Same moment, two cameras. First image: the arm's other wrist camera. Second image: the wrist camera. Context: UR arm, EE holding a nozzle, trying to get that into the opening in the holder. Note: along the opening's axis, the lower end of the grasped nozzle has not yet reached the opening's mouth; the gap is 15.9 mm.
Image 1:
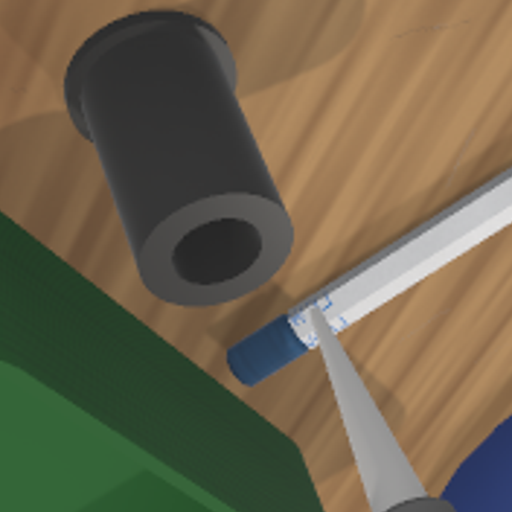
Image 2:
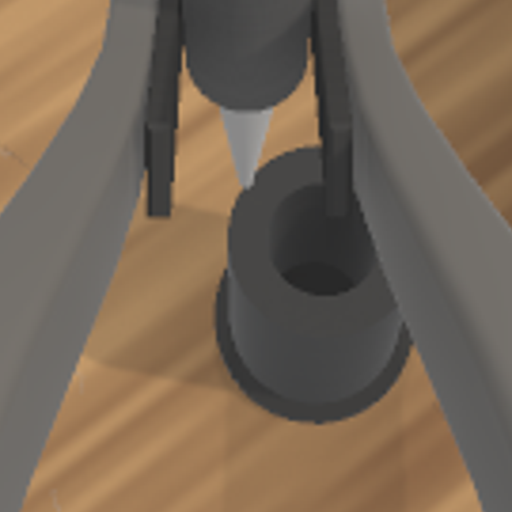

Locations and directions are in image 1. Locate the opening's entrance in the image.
(217, 252)
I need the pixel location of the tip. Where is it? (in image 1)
(314, 310)
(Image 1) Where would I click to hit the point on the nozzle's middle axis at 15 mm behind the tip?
(353, 399)
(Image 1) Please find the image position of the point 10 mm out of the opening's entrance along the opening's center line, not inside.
(238, 305)
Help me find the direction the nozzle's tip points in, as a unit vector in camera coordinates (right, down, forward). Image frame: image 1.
[-0.37, -0.76, 0.54]
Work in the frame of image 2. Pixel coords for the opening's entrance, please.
(323, 238)
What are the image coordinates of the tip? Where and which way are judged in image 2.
(245, 181)
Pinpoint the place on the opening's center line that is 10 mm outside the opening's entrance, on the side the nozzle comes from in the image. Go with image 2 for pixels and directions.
(326, 212)
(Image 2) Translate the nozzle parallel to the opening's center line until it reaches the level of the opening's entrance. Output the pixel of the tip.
(245, 224)
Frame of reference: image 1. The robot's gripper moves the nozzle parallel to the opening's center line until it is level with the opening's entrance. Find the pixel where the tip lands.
(277, 225)
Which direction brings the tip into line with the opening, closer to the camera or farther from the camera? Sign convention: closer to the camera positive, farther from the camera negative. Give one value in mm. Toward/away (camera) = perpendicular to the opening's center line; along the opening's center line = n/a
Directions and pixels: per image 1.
0
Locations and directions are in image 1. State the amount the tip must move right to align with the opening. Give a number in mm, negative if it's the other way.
-9
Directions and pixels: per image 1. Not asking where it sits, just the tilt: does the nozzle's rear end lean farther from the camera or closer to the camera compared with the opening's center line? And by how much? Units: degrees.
2 degrees farther
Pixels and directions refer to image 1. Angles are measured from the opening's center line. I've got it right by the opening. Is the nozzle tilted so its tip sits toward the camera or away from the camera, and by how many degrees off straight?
Tip toward the camera, 2°
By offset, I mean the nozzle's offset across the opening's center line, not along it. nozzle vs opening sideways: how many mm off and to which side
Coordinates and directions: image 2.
9 mm, left
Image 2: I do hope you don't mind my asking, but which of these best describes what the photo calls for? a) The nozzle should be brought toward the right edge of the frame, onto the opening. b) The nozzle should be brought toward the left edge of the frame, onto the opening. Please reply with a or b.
a
